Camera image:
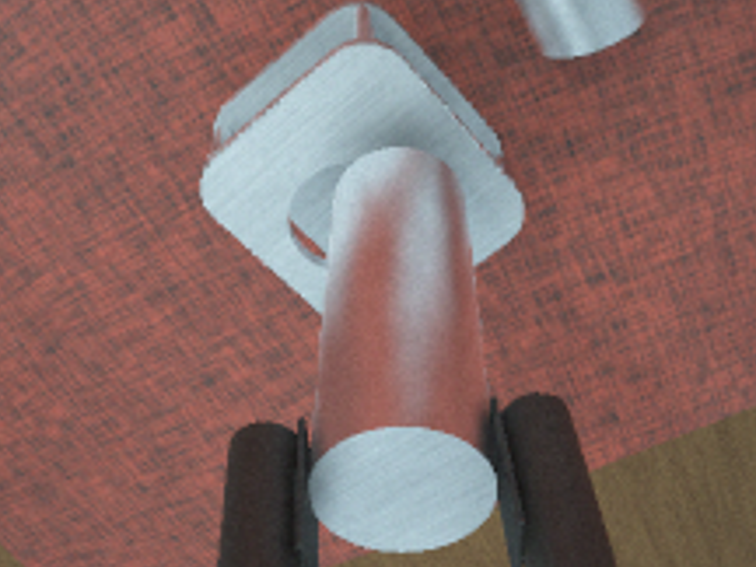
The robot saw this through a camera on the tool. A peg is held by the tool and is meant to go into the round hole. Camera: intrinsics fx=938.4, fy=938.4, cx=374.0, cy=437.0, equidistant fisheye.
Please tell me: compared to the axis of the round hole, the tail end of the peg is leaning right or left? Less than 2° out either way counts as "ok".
left

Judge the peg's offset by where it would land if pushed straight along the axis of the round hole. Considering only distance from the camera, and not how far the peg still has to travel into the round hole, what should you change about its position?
Move it farther from the camera

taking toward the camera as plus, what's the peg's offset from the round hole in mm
+9.4 mm

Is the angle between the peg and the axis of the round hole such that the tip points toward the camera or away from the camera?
toward

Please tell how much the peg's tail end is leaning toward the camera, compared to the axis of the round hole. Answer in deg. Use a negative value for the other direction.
-4

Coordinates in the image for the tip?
[399, 205]

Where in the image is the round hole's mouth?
[349, 219]

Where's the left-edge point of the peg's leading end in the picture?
[333, 209]

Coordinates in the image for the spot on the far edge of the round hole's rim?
[356, 272]

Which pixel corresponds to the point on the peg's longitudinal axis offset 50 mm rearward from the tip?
[401, 337]

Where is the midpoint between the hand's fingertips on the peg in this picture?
[400, 441]

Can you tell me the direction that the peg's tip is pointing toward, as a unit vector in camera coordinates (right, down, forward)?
[0.01, -0.71, 0.70]

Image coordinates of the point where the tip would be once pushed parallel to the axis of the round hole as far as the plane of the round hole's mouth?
[395, 181]

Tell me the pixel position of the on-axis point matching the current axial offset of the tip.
[351, 244]
